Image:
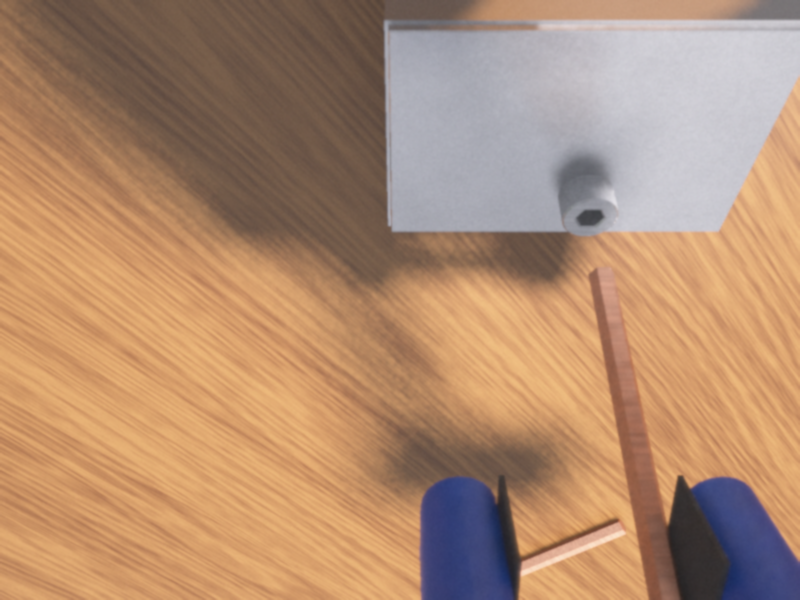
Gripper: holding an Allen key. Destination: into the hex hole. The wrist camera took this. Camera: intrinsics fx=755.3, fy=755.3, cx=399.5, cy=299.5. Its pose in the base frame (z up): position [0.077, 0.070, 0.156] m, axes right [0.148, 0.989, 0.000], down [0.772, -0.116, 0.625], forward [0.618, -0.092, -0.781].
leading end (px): (600, 273)
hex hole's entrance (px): (590, 219)
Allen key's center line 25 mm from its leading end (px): (621, 375)
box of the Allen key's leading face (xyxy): [588, 265, 613, 279]
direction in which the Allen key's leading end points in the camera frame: [0.00, -0.81, 0.59]
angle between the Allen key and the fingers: 29°
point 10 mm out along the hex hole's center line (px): (597, 253)
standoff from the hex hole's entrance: 1.53 cm
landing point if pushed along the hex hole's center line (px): (590, 218)
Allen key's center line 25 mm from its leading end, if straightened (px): (621, 375)

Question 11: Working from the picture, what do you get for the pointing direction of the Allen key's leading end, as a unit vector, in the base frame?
[-0.26, 0.04, -0.97]

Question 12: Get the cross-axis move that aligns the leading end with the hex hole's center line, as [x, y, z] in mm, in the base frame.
[0.1, 0.0, 0.0]

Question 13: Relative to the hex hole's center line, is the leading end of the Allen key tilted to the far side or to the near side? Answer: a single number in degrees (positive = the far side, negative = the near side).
0

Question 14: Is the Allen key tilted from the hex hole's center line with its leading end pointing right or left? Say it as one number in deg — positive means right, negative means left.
0

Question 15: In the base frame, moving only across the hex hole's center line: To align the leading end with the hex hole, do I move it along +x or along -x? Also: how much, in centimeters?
0.01 cm +x
